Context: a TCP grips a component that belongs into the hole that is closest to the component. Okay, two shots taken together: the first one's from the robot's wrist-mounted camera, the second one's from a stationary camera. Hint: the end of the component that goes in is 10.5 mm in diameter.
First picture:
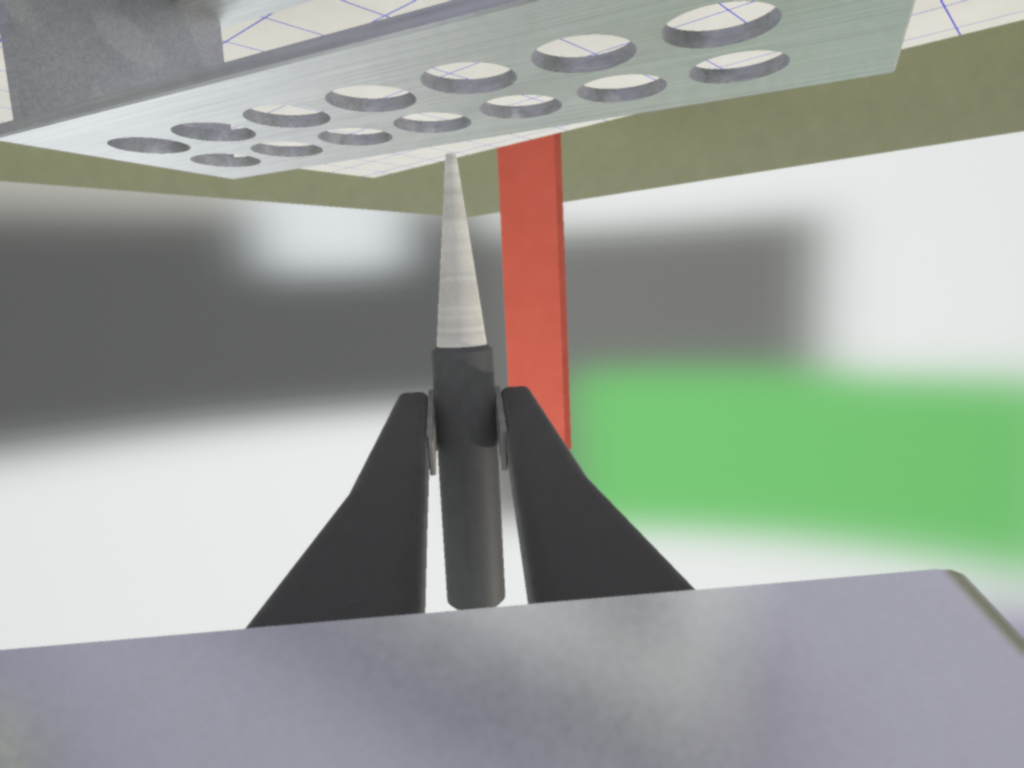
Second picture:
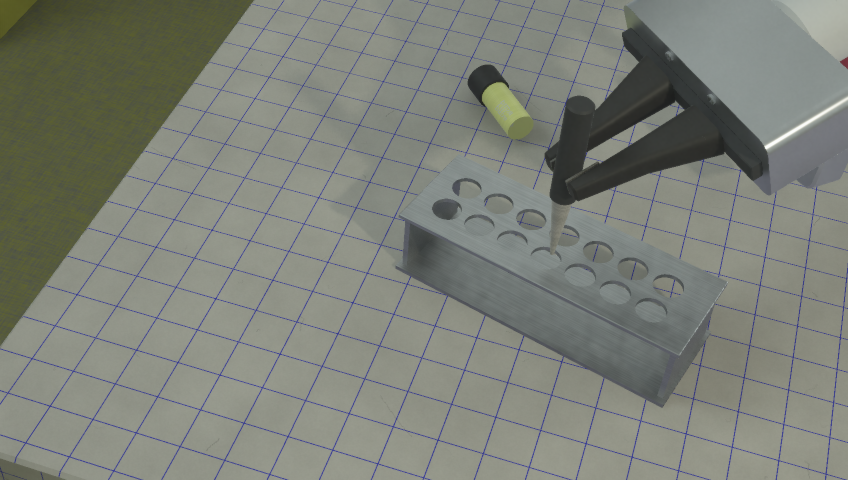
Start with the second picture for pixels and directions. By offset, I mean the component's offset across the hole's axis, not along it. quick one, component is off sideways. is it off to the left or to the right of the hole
to the right

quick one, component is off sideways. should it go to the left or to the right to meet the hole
to the left

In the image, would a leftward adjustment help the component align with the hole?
Yes

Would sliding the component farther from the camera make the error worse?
No

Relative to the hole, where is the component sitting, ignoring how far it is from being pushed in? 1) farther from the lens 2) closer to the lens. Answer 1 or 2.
2
